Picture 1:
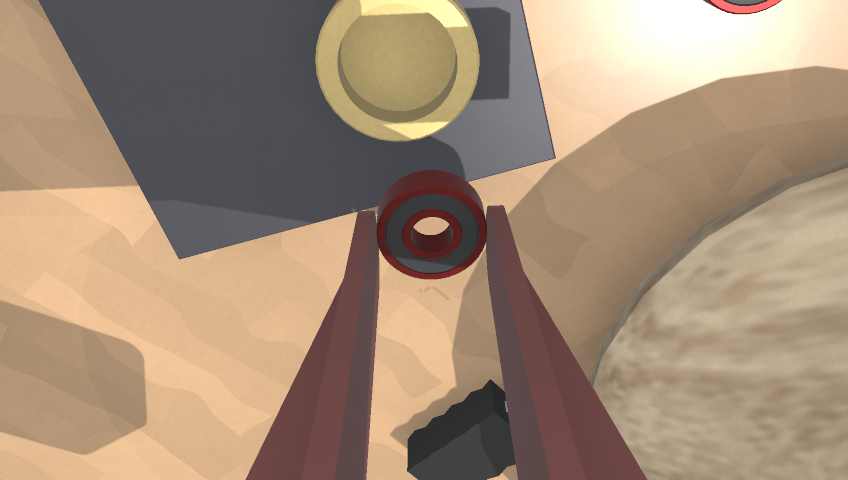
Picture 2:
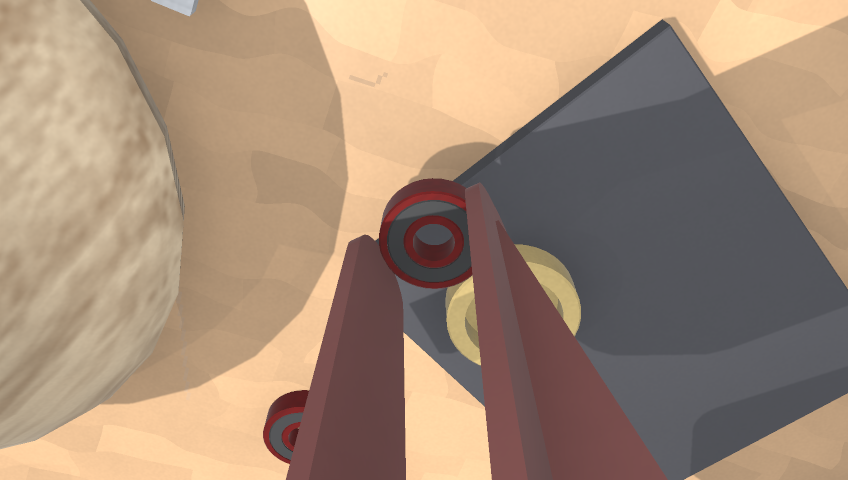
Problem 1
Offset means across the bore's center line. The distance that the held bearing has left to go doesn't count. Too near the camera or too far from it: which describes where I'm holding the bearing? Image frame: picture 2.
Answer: Too near the camera.
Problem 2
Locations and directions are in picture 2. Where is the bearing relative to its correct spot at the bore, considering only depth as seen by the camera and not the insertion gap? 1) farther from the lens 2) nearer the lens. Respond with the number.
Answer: 2
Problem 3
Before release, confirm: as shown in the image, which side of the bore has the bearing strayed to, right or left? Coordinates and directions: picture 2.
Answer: Left
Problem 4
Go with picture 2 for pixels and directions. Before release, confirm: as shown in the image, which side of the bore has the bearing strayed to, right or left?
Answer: Left
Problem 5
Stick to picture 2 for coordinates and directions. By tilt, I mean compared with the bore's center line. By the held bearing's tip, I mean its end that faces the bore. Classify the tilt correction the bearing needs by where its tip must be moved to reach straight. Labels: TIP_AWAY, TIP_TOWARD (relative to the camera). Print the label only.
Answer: TIP_TOWARD
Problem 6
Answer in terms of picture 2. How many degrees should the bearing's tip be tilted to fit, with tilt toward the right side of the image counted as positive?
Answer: -2°
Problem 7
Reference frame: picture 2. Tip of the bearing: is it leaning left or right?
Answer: Right.
